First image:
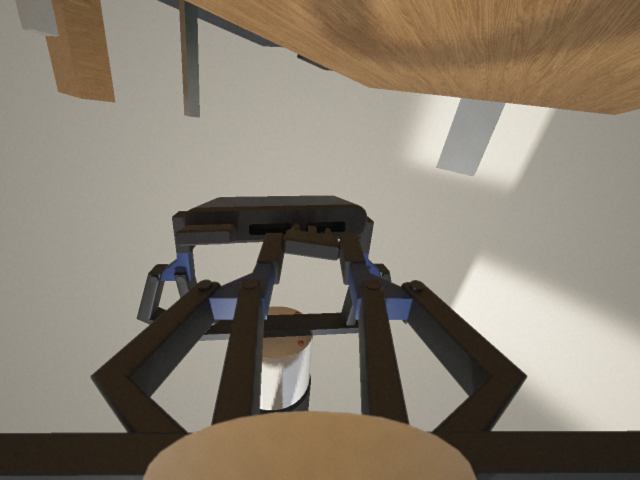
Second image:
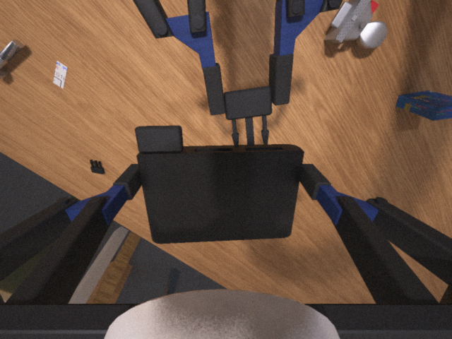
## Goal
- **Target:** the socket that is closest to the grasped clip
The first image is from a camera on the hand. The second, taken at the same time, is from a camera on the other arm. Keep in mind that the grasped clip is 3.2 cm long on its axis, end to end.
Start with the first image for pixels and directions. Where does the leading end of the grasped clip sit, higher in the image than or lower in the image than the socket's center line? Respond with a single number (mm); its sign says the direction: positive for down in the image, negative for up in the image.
+0.6

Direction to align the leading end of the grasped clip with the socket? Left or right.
Right

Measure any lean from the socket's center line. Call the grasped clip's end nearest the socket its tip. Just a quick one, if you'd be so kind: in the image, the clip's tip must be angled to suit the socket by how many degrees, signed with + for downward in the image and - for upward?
+4°

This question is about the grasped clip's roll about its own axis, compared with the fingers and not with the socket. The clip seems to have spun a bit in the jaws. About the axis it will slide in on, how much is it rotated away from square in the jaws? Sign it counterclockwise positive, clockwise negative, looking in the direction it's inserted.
-9°

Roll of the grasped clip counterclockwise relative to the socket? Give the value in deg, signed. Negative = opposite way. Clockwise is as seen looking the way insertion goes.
-9

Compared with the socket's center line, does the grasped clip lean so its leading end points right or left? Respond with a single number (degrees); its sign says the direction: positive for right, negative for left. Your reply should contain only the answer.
+8

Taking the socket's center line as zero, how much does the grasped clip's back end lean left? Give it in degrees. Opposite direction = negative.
+8
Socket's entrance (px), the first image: [325, 227]
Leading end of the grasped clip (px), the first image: [311, 229]
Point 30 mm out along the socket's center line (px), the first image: [337, 240]
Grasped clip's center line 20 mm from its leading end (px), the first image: [311, 241]
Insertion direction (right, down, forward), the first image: [-0.15, -0.23, 0.96]
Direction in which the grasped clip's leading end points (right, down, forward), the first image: [-0.01, -0.29, 0.96]
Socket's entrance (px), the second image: [264, 148]
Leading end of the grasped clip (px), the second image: [250, 145]
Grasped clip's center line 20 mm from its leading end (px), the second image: [248, 112]
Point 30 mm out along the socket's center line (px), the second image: [268, 98]
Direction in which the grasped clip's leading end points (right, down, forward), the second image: [0.14, 0.90, 0.42]
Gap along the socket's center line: 2.8 mm
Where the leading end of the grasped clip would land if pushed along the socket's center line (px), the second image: [250, 149]
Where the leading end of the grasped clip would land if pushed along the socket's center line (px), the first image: [310, 228]
